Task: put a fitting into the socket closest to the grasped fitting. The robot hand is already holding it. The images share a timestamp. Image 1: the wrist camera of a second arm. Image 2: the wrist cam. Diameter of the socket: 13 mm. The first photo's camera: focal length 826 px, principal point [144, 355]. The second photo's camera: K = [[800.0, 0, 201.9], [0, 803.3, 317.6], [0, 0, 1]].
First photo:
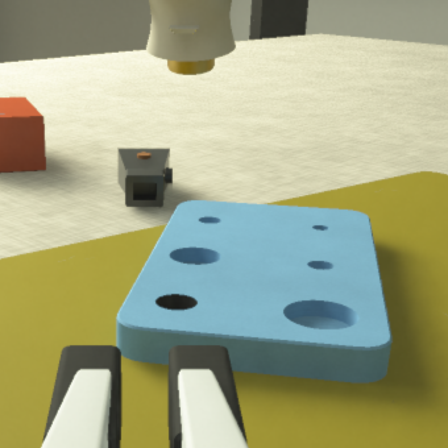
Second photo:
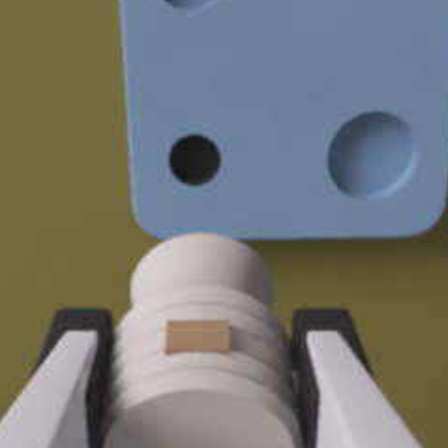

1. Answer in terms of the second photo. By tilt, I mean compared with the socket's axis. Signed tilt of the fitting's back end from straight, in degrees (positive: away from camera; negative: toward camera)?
+11.5°

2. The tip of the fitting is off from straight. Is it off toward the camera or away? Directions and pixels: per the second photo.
toward

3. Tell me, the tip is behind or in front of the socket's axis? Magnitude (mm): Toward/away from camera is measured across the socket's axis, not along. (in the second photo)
behind, 0.6 mm

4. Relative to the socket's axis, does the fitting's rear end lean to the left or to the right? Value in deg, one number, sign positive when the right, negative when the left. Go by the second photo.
-0.6

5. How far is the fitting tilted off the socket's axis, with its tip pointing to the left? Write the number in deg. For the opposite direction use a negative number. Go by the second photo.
-0.6
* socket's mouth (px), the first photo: [176, 301]
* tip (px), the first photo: [191, 67]
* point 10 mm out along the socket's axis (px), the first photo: [177, 271]
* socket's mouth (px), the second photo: [194, 160]
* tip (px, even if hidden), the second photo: [203, 275]
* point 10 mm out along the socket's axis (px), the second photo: [194, 172]
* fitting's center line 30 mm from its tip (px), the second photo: [200, 399]
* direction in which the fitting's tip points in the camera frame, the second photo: [0.01, -0.62, 0.79]
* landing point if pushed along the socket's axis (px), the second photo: [202, 163]
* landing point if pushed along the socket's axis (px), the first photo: [182, 303]
